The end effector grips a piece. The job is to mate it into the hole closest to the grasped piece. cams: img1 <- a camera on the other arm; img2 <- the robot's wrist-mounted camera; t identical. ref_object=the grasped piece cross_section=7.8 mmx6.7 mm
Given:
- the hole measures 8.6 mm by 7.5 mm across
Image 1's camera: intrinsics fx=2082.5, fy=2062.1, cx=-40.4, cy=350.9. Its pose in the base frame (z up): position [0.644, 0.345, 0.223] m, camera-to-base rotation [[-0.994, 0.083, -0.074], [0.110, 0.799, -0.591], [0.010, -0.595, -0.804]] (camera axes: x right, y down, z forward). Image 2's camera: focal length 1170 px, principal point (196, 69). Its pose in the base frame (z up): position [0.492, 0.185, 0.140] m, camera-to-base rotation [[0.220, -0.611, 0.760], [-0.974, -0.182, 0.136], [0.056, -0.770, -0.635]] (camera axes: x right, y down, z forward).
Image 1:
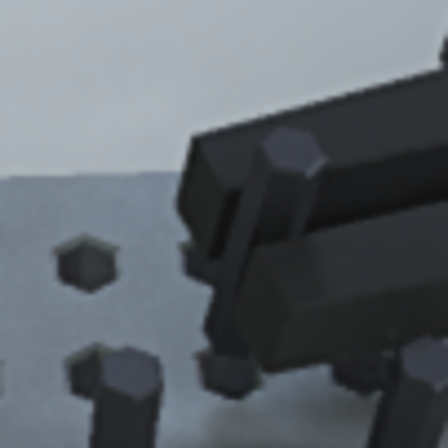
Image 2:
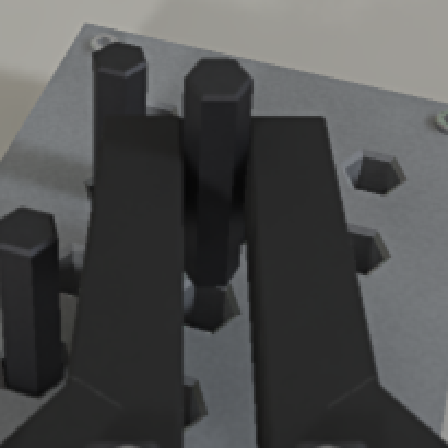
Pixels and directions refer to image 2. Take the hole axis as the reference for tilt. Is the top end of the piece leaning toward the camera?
Yes
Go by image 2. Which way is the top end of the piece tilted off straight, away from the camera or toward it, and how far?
Toward the camera, 4 degrees
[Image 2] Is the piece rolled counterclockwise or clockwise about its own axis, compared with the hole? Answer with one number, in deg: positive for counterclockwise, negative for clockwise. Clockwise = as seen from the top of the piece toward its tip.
17
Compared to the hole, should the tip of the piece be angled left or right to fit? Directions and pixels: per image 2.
Left.
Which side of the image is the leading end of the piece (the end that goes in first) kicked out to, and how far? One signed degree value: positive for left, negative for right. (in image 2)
-2°
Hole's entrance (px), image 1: (232, 370)
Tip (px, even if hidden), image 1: (232, 337)
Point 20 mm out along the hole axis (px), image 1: (252, 268)
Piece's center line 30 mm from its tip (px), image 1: (284, 176)
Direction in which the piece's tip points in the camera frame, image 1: [-0.08, 0.58, 0.81]
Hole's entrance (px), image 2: (203, 303)
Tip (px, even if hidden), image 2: (209, 268)
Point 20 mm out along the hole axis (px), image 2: (213, 197)
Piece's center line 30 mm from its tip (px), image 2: (217, 104)
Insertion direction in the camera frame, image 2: [-0.06, 0.77, 0.64]
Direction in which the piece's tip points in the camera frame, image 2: [-0.02, 0.73, 0.68]
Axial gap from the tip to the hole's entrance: 6 mm
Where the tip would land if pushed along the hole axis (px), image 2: (206, 300)
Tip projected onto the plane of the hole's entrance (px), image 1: (226, 368)
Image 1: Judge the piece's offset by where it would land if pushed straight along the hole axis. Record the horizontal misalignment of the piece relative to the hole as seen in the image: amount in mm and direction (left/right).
1 mm left
